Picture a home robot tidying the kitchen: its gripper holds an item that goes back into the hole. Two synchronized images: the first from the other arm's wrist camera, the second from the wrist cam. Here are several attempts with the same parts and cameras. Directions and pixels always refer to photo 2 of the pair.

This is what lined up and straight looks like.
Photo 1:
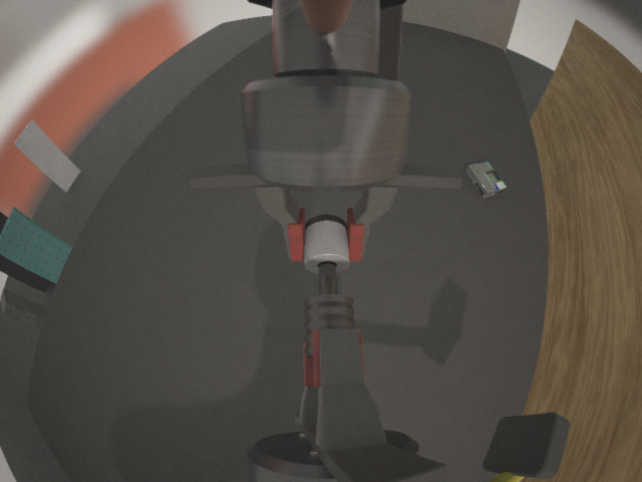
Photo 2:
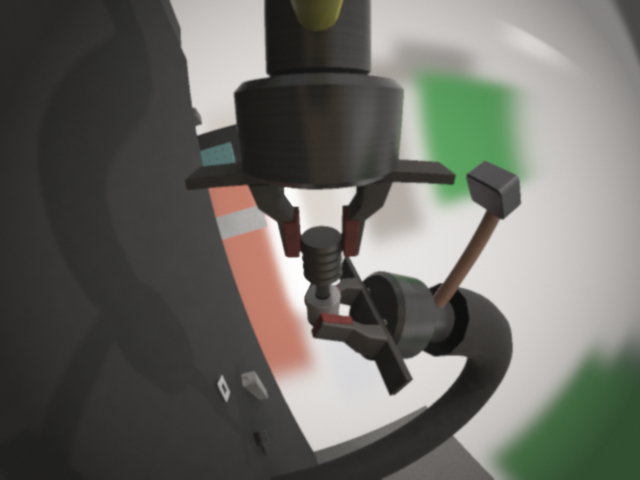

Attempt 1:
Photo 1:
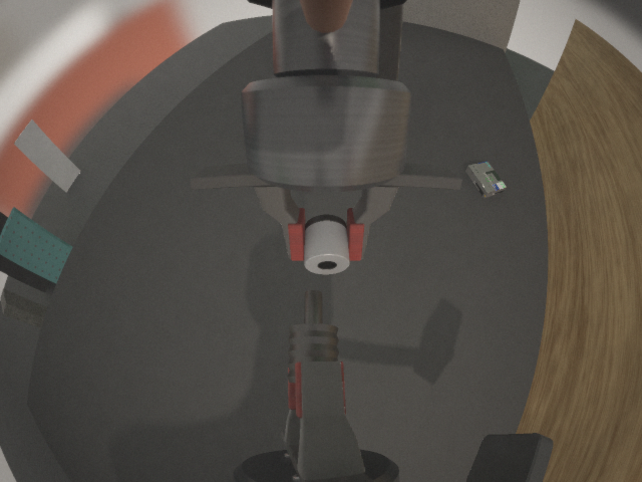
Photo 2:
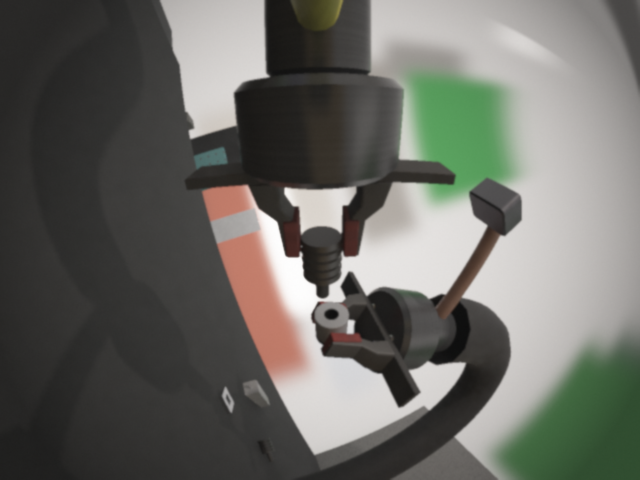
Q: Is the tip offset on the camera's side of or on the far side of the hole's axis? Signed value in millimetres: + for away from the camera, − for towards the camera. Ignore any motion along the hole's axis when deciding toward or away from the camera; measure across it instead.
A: 6.0

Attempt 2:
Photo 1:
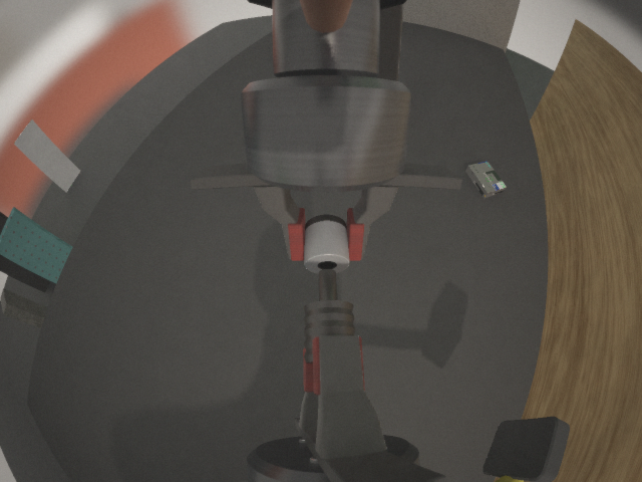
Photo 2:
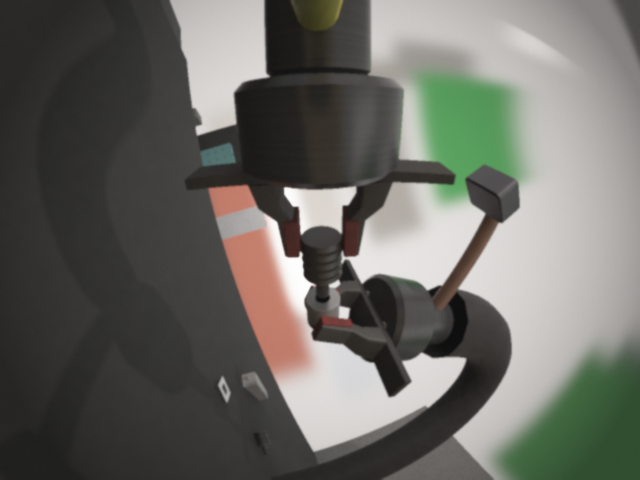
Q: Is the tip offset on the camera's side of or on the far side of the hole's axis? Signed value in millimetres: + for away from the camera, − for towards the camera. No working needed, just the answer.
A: 0.2

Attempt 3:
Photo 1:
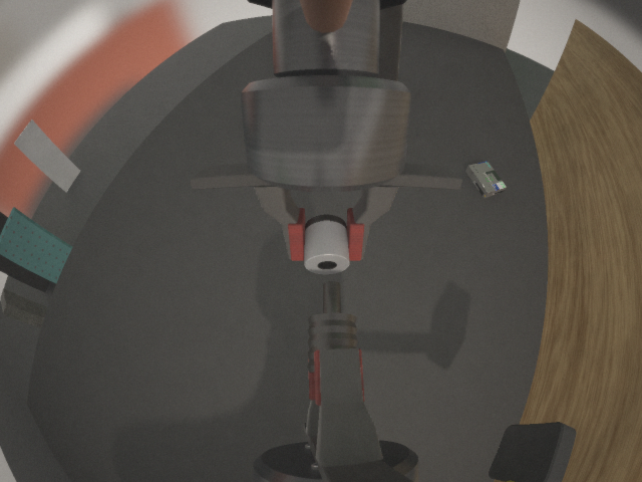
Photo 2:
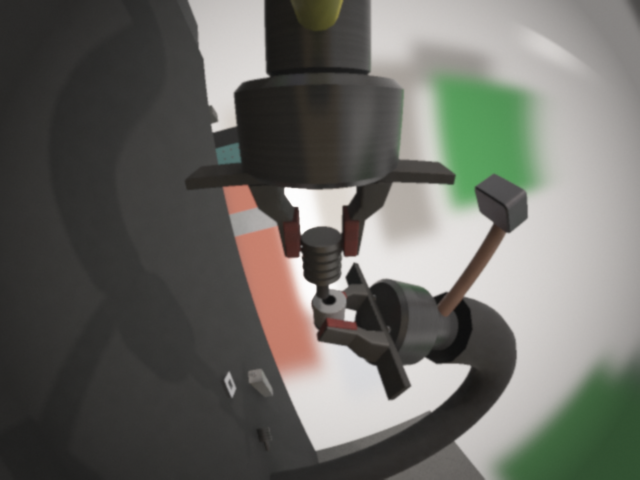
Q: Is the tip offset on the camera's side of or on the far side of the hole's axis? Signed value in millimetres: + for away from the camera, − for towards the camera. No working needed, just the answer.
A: -2.7

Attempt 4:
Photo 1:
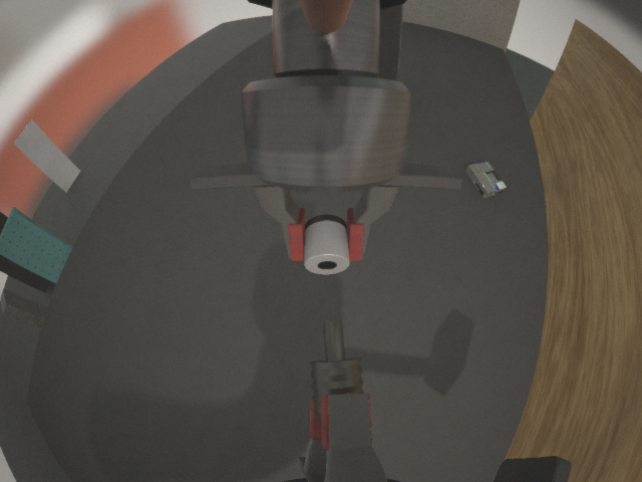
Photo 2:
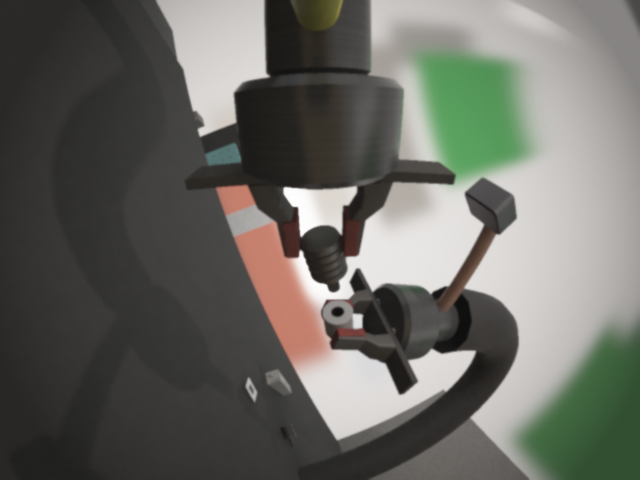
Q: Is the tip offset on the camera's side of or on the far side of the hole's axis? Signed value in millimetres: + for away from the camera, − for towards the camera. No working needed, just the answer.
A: -1.6
